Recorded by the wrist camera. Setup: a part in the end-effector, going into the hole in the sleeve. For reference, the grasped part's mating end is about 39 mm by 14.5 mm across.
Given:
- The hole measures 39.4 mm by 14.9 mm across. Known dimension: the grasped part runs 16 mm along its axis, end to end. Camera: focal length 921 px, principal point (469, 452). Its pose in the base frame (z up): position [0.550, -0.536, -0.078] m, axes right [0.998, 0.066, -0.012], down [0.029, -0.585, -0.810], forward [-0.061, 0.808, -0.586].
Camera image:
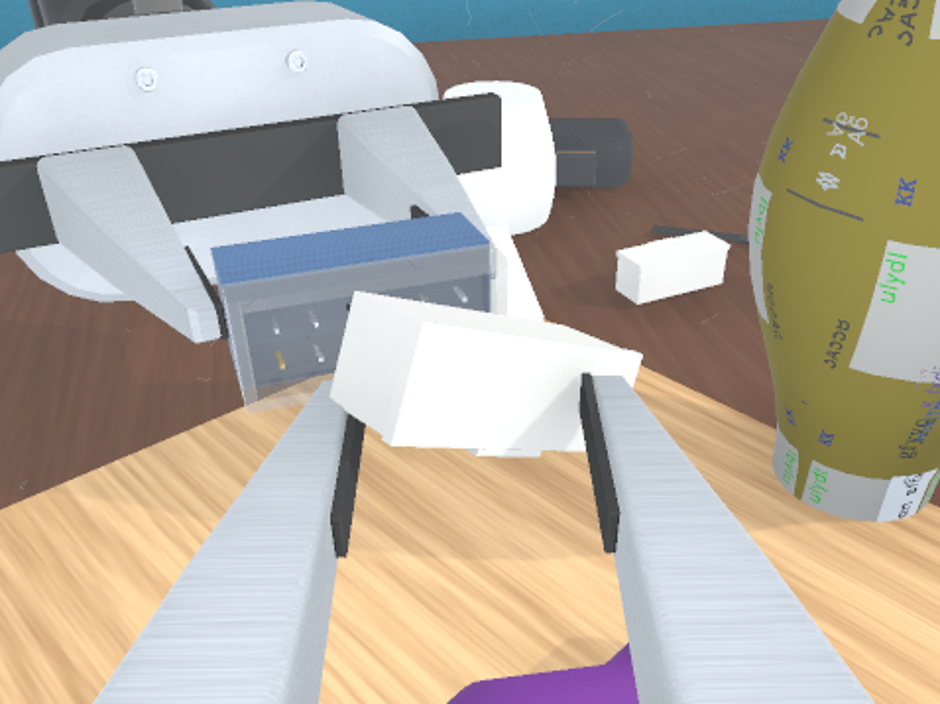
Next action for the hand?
Swing the part's back end 19 deg left and 4 deg toward the bottom of the picture, pivoting on its leading end. Roll it 24 deg counterclockwise, as seen from its back end. Move the part 7 mm left and 3 mm toward the bottom of the picture. Then slide it straight in.
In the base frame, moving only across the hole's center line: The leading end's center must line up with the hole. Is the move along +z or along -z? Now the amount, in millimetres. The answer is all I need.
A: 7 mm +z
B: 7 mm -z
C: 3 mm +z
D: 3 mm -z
D
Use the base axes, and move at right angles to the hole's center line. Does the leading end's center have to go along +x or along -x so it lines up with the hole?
-x
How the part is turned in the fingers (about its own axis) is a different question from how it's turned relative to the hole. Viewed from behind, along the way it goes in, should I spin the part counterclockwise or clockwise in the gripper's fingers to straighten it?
counterclockwise
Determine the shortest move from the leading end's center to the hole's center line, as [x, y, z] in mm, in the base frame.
[-6.7, -2.9, -3.1]
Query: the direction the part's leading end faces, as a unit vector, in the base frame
[-0.67, 0.74, -0.09]
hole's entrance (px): (377, 336)
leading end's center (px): (455, 358)
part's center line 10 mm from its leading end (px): (500, 381)
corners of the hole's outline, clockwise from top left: (242, 313), (495, 272), (496, 356), (258, 401)
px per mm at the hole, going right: 6.3
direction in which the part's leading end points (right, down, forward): [-0.62, -0.37, 0.69]
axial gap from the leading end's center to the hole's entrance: 17 mm
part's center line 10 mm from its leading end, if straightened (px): (478, 391)
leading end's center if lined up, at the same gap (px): (406, 386)
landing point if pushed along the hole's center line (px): (421, 311)
